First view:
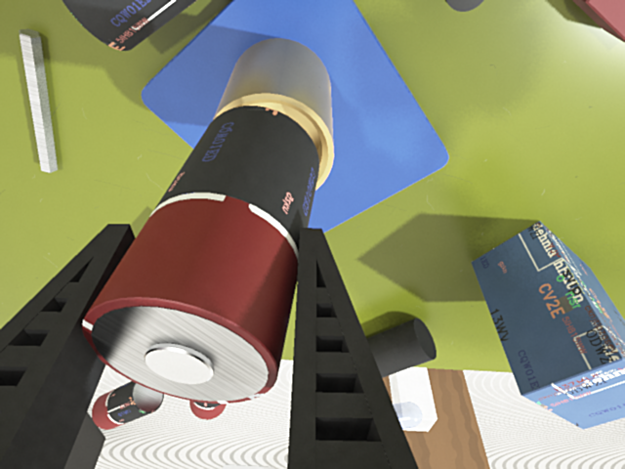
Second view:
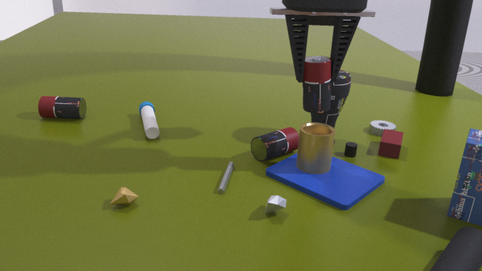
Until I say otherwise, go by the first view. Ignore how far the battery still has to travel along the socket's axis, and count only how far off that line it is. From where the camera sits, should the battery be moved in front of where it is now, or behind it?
behind

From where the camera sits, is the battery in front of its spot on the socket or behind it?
in front

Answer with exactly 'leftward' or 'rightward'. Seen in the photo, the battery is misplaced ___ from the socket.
leftward

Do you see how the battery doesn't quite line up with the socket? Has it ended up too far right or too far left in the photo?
It's ended up too far left.

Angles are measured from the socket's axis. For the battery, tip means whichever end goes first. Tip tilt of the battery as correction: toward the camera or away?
As correction, the tip should be tilted 2° away from the camera.

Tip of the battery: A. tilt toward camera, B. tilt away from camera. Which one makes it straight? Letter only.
B

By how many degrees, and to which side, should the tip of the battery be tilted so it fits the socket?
6° to the left

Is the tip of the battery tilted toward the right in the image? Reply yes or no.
yes
